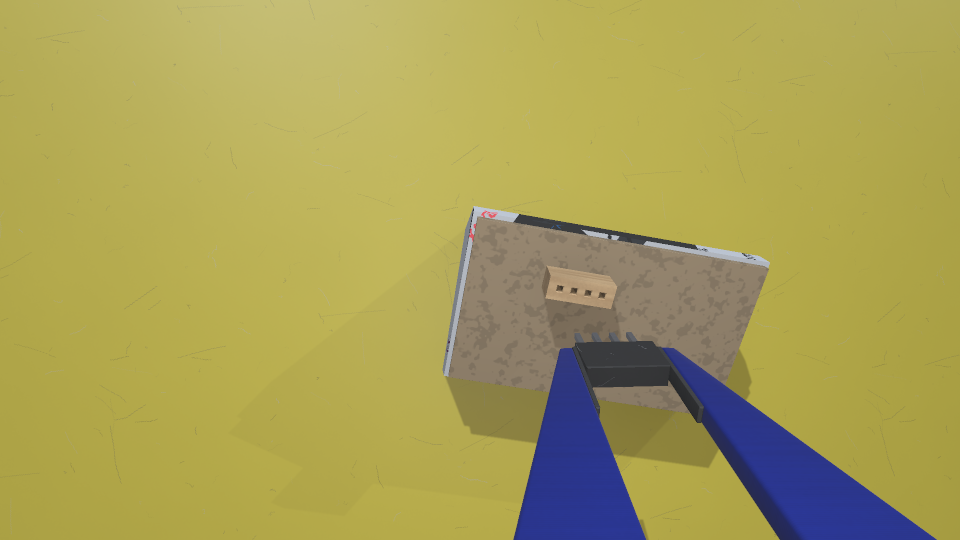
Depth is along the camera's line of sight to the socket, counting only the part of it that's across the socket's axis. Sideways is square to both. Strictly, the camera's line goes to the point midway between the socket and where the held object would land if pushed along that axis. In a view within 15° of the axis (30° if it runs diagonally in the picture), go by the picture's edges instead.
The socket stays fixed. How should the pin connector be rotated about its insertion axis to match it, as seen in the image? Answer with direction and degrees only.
clockwise 10 degrees
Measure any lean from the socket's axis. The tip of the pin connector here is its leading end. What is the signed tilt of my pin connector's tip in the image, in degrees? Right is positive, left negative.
-2°
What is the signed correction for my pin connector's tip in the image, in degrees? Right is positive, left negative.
2°
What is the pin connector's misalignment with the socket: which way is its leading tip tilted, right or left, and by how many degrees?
Left, 2 degrees
